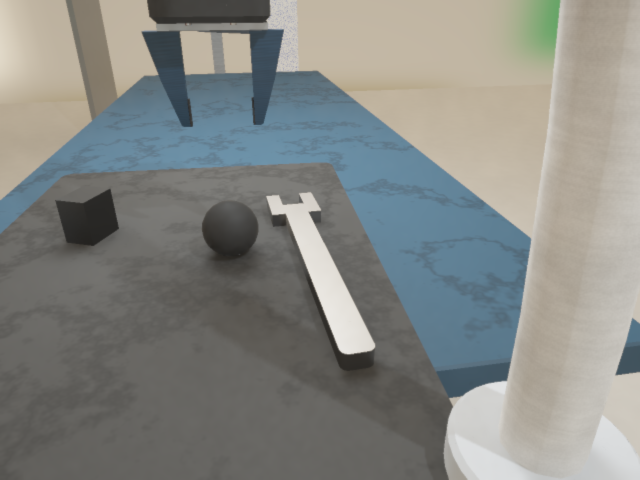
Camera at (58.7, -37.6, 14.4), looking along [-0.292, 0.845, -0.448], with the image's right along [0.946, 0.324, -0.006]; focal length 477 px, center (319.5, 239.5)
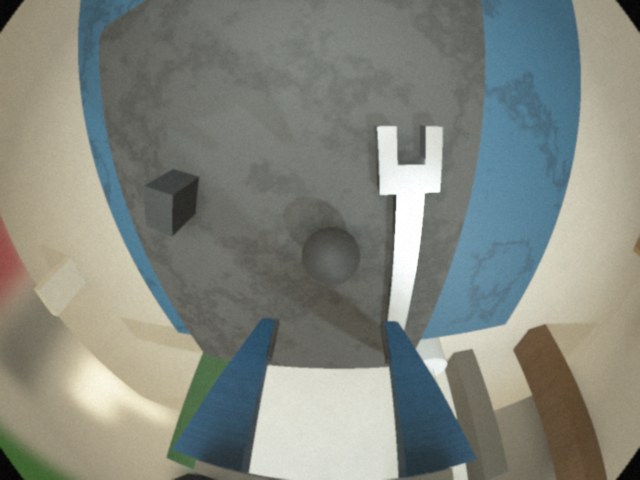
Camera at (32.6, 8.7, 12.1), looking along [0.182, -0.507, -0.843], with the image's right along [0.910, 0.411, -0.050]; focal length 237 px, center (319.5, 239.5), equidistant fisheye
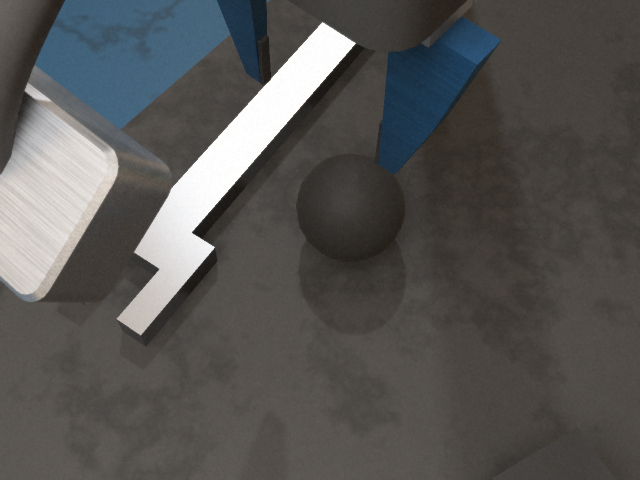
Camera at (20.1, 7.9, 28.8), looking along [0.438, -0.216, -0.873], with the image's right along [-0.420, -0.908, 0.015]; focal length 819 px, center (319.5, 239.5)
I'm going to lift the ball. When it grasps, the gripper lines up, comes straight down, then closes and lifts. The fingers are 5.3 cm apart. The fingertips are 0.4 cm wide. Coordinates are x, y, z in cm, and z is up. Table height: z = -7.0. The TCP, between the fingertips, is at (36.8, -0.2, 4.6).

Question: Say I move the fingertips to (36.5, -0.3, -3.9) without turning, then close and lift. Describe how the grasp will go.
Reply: A finger catches its edge, and pushes it aside.
